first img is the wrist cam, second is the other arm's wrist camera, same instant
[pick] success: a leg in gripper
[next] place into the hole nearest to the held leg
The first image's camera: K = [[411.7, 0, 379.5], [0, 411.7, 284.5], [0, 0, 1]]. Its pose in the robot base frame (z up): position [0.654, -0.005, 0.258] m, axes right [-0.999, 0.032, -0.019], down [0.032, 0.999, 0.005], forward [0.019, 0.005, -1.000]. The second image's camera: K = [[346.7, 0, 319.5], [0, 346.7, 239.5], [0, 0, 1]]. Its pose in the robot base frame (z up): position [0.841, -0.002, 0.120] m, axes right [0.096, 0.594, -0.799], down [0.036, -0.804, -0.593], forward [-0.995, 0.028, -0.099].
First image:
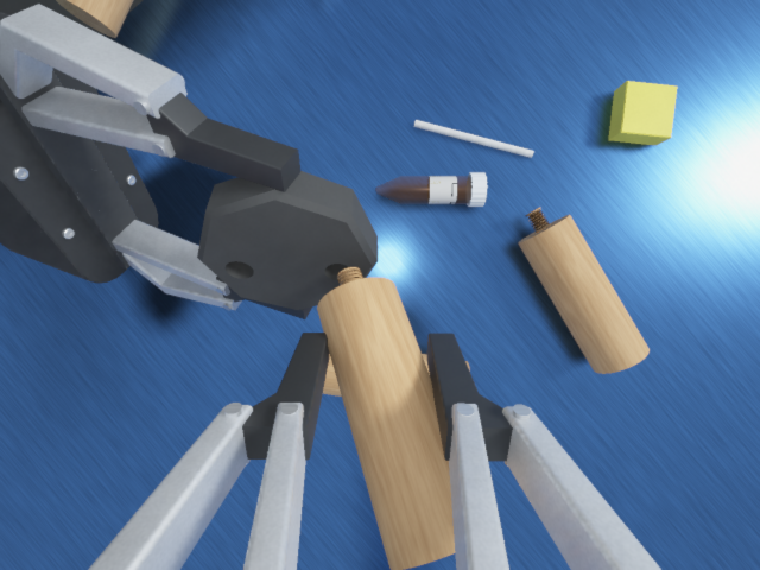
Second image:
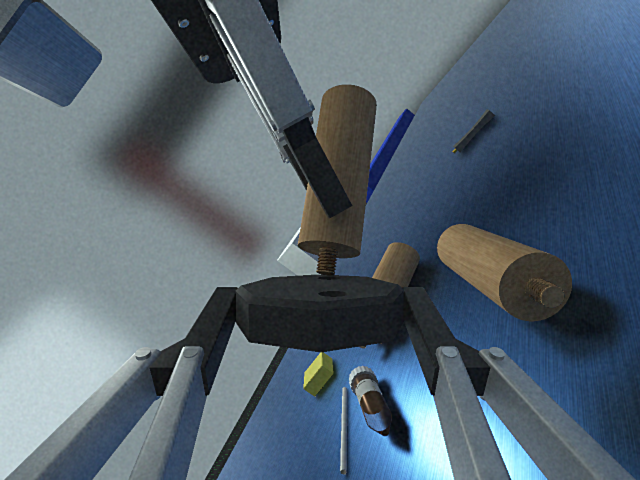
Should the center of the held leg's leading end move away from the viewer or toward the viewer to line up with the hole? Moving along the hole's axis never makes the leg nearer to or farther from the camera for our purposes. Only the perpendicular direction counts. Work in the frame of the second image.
Toward
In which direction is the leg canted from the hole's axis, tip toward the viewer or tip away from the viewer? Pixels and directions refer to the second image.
Toward
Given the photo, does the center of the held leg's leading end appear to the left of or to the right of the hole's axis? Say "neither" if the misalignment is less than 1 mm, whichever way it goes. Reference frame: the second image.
Left
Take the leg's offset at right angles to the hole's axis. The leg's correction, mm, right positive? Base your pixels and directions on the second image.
2 mm
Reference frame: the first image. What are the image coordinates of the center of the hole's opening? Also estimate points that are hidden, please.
x=338, y=272
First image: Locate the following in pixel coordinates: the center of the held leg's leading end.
x=348, y=273
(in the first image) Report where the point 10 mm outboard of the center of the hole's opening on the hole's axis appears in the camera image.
x=337, y=292
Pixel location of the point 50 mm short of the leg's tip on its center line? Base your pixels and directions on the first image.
x=387, y=391
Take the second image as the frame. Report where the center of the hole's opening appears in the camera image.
x=329, y=278
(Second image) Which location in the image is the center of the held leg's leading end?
x=325, y=273
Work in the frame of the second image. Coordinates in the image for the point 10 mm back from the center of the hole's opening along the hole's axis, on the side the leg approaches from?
x=329, y=257
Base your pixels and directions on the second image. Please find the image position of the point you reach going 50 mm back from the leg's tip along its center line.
x=338, y=182
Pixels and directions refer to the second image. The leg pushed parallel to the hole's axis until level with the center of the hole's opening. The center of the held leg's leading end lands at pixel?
x=325, y=276
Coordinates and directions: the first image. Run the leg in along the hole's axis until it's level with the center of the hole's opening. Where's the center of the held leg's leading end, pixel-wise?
x=348, y=270
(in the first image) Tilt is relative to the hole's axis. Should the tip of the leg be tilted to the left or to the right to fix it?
The tip should be tilted to the right.
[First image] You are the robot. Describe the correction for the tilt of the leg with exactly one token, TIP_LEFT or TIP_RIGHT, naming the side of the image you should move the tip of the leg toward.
TIP_RIGHT
